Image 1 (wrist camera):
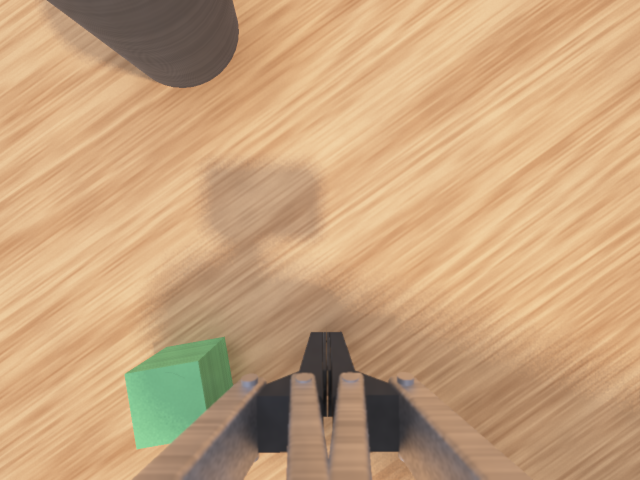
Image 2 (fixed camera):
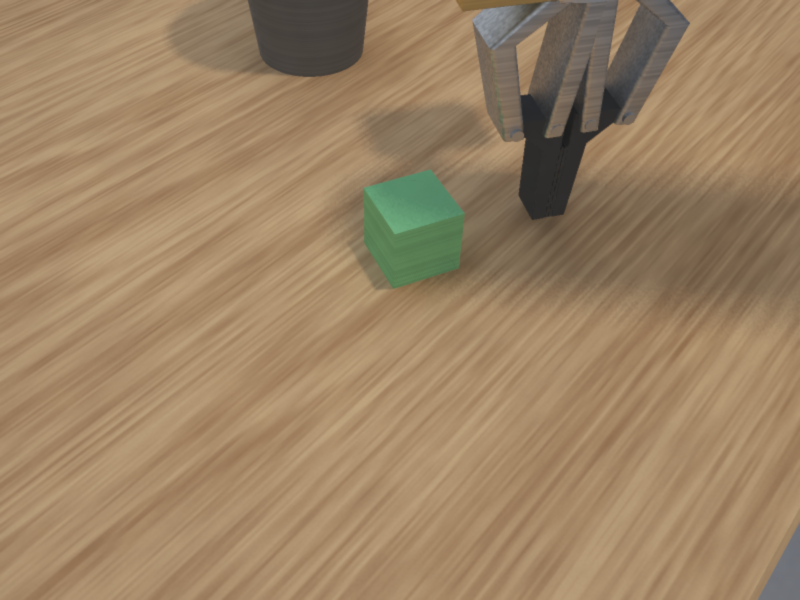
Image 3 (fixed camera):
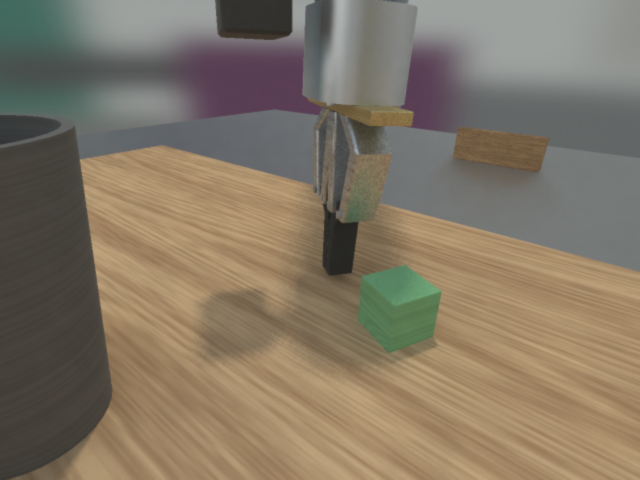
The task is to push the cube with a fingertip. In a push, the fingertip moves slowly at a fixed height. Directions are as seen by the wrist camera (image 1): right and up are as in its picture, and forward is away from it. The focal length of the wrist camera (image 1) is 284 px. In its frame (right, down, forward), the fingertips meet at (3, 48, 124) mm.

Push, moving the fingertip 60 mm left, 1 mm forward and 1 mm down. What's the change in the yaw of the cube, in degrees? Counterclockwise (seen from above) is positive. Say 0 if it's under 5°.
33
